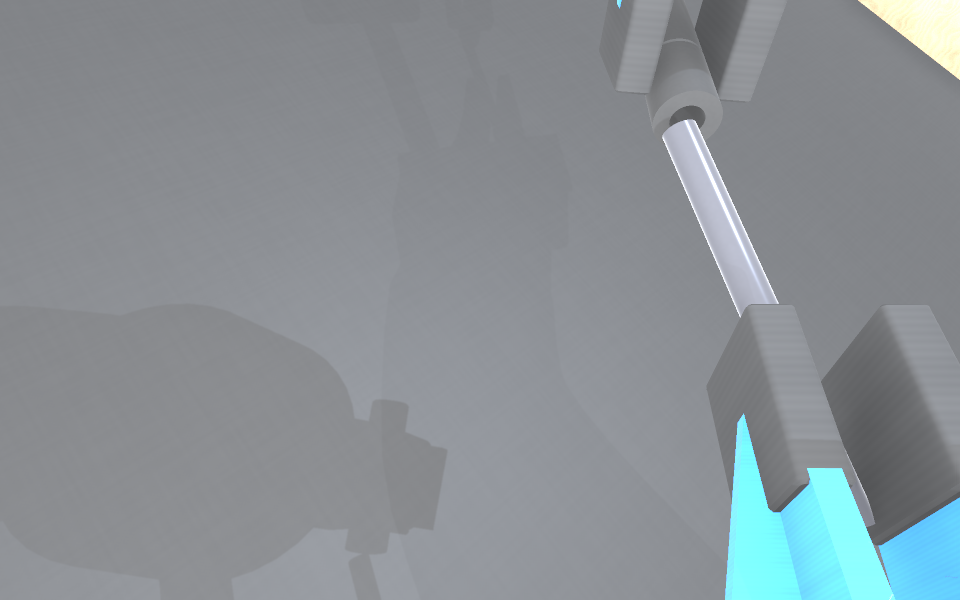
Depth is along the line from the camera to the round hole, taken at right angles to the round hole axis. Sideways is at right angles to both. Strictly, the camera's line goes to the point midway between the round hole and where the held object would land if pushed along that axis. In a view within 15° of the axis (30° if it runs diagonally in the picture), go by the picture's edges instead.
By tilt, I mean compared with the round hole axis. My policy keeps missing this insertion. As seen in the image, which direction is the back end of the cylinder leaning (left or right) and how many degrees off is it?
Right, 7 degrees
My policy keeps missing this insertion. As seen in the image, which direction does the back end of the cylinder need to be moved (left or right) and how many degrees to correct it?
Left, 7 degrees
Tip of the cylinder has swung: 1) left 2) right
1
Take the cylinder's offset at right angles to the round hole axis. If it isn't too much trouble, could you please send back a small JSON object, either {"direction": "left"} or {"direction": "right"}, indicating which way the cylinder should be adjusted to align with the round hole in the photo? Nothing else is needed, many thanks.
{"direction": "right"}
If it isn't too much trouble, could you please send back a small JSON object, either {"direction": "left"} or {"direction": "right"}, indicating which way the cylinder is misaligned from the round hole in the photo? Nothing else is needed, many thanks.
{"direction": "left"}
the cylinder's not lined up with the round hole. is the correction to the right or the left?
to the right
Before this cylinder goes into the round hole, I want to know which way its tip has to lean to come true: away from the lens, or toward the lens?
Away from the lens
